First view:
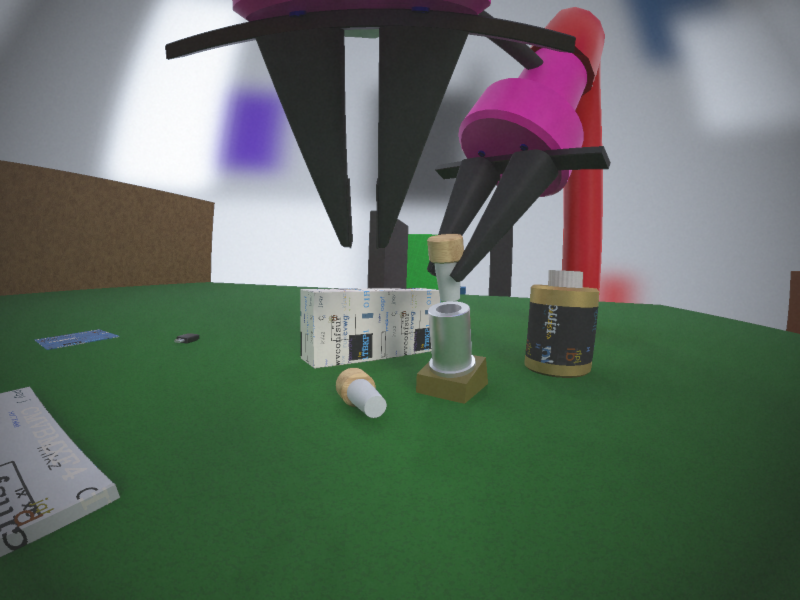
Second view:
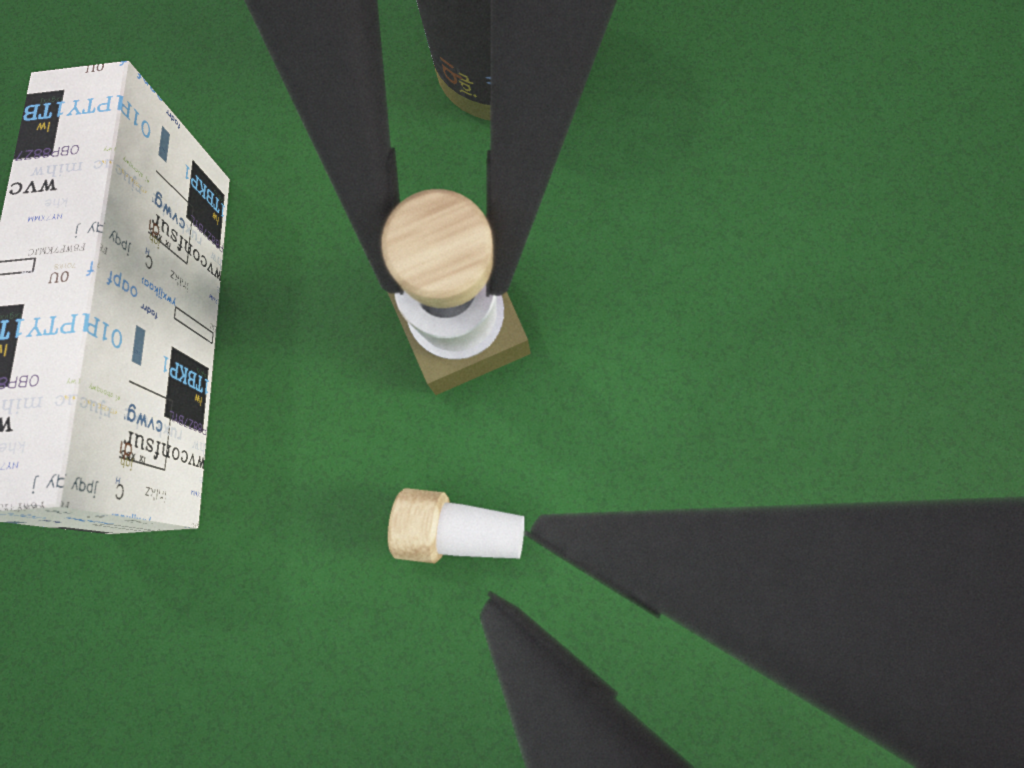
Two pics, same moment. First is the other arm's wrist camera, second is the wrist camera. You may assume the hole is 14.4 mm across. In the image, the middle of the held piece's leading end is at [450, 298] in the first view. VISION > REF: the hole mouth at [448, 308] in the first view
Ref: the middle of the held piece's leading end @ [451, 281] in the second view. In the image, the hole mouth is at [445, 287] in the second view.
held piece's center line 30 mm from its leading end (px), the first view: [445, 243]
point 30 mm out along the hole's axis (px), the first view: [444, 255]
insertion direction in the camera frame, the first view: [0.12, 0.95, 0.30]
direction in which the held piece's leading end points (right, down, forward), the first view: [0.12, 0.95, 0.30]
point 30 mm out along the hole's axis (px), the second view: [431, 256]
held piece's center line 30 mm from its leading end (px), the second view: [438, 247]
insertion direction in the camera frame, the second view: [-0.02, 0.04, 1.00]
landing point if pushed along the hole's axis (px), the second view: [453, 287]
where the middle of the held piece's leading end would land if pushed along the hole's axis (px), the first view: [450, 309]
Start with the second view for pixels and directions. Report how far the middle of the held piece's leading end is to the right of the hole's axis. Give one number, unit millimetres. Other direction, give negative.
+1.9
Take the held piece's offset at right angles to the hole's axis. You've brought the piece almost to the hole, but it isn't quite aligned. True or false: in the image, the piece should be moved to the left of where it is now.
True
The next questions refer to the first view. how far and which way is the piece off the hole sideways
1.2 mm right
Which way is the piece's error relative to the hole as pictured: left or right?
Right
